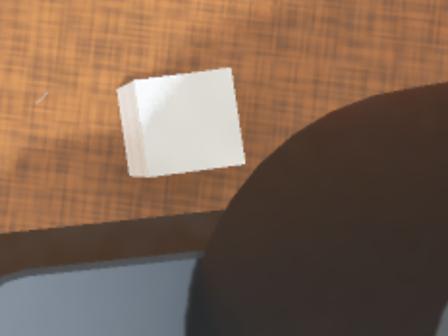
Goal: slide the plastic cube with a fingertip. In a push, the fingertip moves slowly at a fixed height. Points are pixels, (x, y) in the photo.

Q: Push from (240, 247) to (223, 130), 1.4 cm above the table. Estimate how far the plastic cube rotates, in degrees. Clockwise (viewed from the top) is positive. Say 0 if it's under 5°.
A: -32
